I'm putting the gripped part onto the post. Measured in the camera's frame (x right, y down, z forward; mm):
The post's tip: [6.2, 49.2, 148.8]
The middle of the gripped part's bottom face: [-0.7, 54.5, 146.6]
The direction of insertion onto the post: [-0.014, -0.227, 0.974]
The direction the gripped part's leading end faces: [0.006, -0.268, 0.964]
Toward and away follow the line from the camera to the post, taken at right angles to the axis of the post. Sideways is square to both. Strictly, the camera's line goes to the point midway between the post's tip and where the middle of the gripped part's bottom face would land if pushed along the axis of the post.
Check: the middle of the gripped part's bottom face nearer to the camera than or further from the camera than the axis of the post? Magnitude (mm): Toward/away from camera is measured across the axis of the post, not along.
4.3 mm further
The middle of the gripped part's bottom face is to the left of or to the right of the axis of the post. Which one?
Left
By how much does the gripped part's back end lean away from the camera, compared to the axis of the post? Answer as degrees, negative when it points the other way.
2
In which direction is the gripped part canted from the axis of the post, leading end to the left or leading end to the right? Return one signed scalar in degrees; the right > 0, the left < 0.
1
